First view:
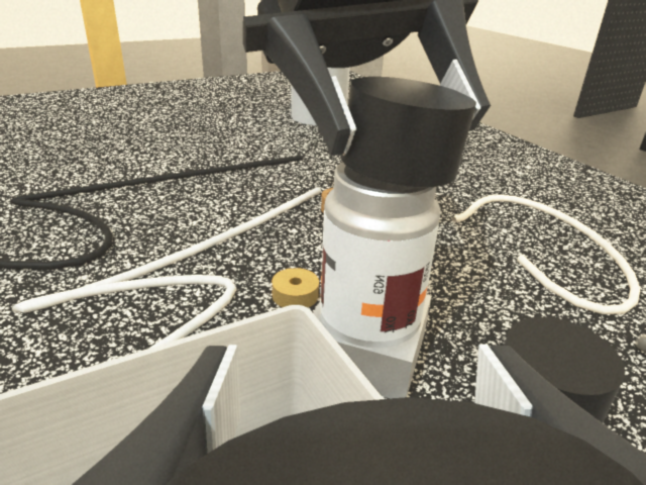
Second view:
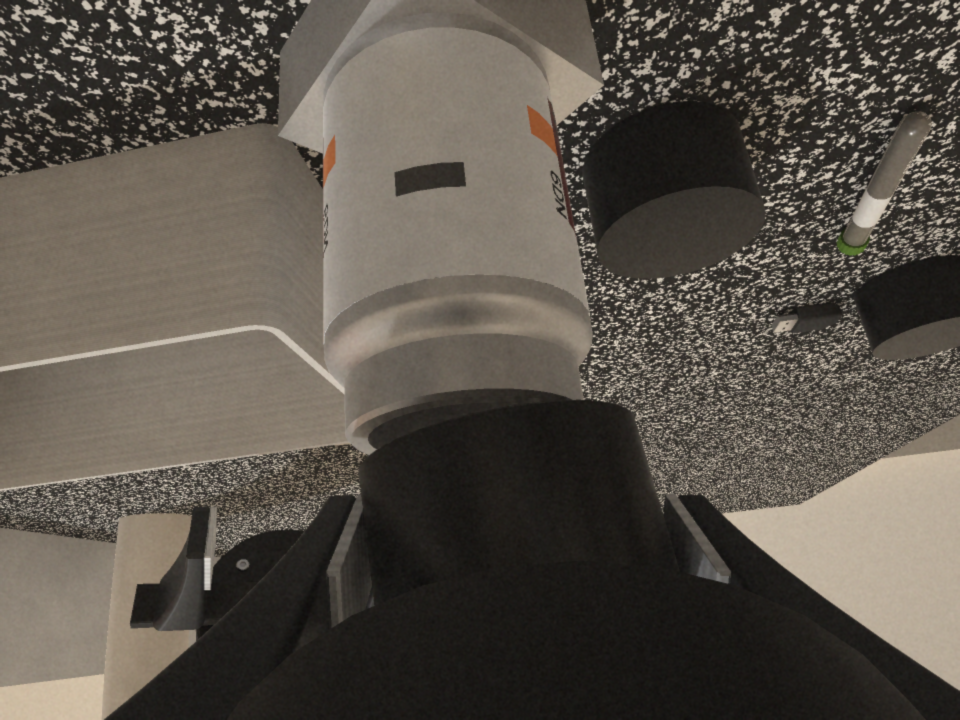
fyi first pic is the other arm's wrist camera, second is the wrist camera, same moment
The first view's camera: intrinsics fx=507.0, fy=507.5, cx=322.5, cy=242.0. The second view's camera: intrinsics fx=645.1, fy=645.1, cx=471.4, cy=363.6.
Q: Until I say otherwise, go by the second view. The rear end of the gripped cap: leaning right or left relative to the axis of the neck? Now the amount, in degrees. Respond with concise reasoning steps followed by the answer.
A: Leading end at [497, 450]
20 mm back along its center line: [520, 563]
If it were straight, that would be at [509, 565]
The difference has a component of 11.1 px right
At about 5.92 px/mm, that's 11.1 / 5.92 = 1.9 mm
Its rear end leans asin(1.9 / 20) = 5° that way, so its leading end points left
Final answer: 5 deg right

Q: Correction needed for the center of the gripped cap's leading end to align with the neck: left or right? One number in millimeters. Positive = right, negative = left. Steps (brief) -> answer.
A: Leading end at [497, 450], neck at [466, 434]
Gap along the axis ≈ 3.4 mm
Pushed straight on, it lands at [495, 431]
Its miss has a component of 28.6 px right
Scale that way ≈ 5.48 px/mm
Offset = 28.6 / 5.48 = 5.2 mm
Final answer: -5.2

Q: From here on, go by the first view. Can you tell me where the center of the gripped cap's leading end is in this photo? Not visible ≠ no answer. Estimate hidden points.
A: [397, 163]

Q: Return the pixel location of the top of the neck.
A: [385, 172]

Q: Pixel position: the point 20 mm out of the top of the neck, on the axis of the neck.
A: [391, 126]

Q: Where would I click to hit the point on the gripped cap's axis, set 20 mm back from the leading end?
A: [407, 117]

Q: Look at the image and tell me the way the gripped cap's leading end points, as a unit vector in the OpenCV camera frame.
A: [-0.13, 0.87, 0.48]

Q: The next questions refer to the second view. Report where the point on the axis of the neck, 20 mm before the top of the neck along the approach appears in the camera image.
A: [476, 547]

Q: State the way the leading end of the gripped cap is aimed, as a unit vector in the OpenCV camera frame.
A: [-0.18, -0.91, 0.37]

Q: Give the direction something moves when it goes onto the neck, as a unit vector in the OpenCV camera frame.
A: [-0.09, -0.92, 0.37]

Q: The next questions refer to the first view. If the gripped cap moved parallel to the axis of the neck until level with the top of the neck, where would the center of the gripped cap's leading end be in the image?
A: [396, 171]
